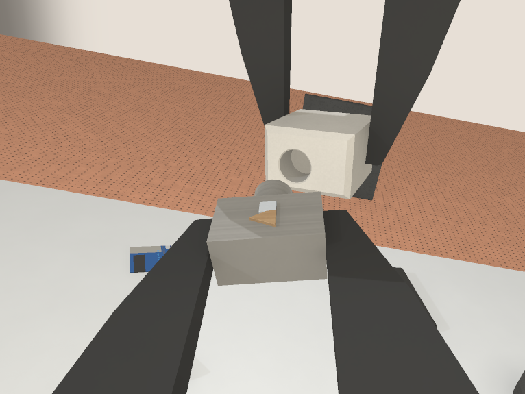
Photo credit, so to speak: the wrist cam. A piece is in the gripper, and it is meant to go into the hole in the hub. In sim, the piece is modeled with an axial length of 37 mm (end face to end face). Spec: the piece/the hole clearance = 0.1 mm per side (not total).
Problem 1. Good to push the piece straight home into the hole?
Not yet. Tilt the piece's back end 20.9° left and 11.0° up in the image, pivoting on its tip. Move the piece 3.6 mm left and 2.0 mm up in the image. Then guide it straight in.
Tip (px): [273, 195]
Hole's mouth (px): [294, 166]
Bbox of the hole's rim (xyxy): [279, 150, 310, 182]
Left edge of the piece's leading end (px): [255, 196]
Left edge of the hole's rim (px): [279, 165]
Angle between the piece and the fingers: 0.0°
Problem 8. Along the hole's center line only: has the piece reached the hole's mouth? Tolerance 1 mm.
No
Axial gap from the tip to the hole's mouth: 29.6 mm
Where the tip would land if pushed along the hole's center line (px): [302, 172]
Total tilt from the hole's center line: 23.9°
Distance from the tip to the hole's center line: 4.1 mm
